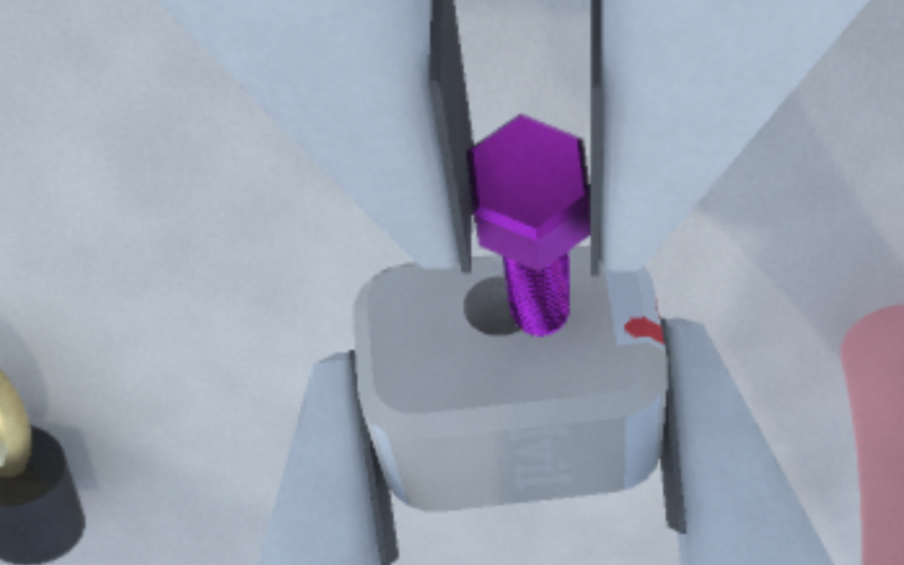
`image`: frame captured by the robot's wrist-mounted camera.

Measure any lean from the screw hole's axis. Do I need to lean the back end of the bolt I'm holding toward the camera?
No.

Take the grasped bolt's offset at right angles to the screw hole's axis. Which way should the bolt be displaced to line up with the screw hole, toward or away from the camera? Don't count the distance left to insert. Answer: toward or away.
away

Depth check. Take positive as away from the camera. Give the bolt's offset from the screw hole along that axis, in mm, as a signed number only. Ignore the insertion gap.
-1.7

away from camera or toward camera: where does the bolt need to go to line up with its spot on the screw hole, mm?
away from camera, 1.7 mm

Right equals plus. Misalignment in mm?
3.9 mm

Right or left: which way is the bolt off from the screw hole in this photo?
It's off to the right.
